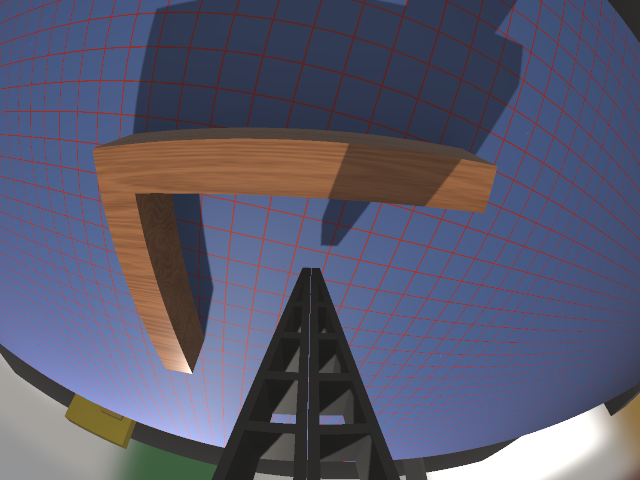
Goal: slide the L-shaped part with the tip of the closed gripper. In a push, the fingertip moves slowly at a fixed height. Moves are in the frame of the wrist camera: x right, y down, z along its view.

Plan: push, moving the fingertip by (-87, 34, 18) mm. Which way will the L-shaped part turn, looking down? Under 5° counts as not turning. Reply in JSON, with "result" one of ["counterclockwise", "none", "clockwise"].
{"result": "clockwise"}

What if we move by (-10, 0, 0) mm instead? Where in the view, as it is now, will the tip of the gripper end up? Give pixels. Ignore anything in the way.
(288, 279)

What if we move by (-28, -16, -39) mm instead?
(211, 244)

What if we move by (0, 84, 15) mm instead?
(312, 420)
